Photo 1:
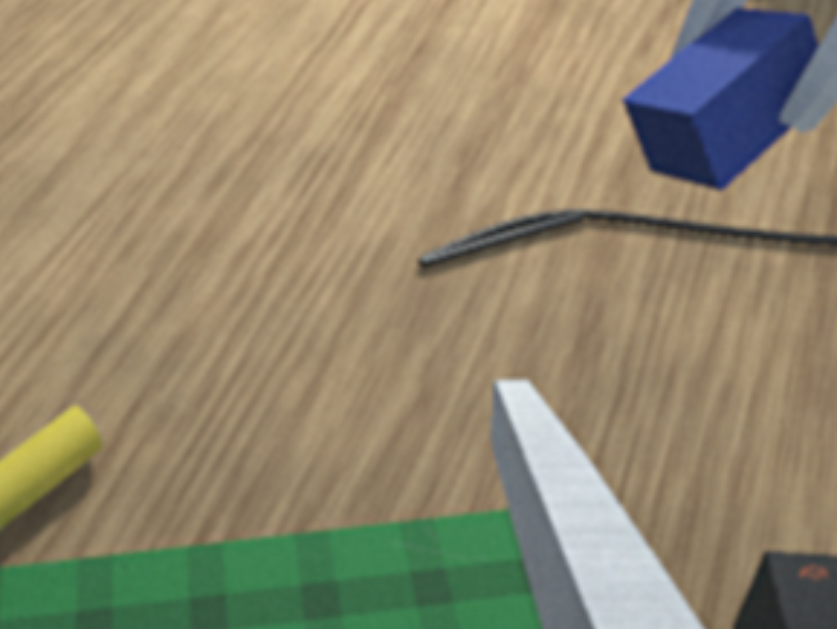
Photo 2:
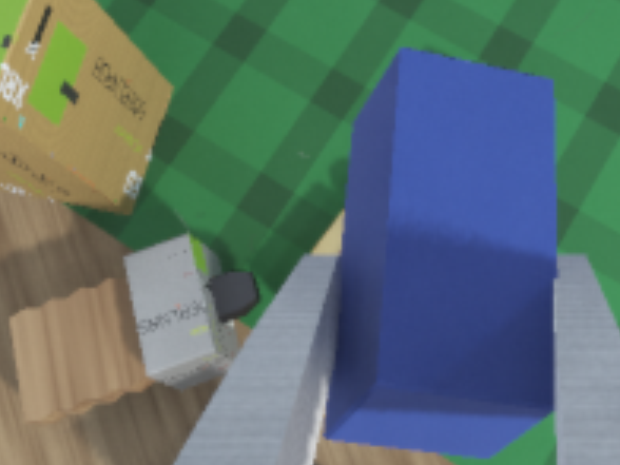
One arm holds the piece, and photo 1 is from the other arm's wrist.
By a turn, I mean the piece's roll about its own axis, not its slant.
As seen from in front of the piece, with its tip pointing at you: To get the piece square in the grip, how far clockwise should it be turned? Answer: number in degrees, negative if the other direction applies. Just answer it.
+22
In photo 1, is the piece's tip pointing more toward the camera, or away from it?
toward
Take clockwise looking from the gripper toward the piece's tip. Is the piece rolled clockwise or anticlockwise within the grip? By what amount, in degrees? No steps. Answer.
clockwise, 22°
